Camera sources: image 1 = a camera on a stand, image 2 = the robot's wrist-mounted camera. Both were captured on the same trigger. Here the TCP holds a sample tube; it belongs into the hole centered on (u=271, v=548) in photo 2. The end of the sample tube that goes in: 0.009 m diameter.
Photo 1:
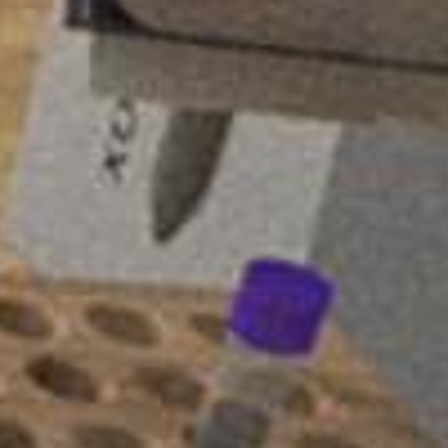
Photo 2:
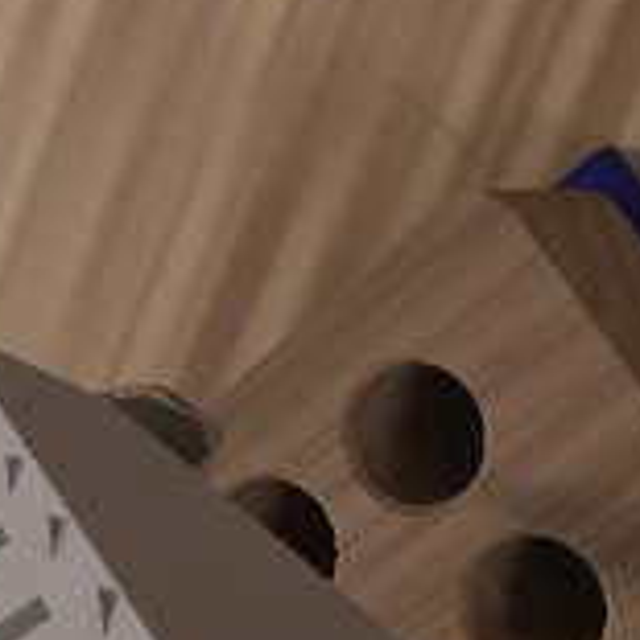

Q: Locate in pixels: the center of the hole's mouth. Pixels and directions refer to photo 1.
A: (128, 324)
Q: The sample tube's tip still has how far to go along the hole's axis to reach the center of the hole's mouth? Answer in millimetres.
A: 7.4 mm
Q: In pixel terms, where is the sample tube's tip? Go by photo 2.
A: (211, 435)
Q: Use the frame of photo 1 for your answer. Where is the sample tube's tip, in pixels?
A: (158, 245)
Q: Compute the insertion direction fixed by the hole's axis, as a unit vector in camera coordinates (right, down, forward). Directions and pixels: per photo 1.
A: [-0.20, 0.86, 0.48]
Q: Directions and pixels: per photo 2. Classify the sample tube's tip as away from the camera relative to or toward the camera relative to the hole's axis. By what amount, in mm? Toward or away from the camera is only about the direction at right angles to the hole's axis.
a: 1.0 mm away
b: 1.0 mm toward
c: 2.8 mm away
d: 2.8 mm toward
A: d
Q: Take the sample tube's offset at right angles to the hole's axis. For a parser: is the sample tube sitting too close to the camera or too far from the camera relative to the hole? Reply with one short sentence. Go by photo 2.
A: It is too close to the camera.
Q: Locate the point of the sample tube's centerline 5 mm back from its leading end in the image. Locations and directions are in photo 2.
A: (174, 444)
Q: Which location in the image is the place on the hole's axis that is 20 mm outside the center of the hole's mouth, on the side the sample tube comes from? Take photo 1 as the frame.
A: (176, 185)
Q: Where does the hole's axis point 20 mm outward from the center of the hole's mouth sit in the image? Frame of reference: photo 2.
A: (128, 607)
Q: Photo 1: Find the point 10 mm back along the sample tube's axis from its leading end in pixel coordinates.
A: (181, 176)
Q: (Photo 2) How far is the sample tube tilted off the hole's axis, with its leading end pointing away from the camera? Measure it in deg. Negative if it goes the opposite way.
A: -1
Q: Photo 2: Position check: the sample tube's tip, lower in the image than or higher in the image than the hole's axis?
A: higher
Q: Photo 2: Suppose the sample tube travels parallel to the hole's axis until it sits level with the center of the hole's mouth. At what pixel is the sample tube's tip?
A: (261, 422)
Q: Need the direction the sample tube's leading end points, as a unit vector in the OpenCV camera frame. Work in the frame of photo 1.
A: [-0.19, 0.87, 0.46]
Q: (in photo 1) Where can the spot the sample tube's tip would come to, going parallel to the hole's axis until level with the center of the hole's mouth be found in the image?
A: (141, 295)
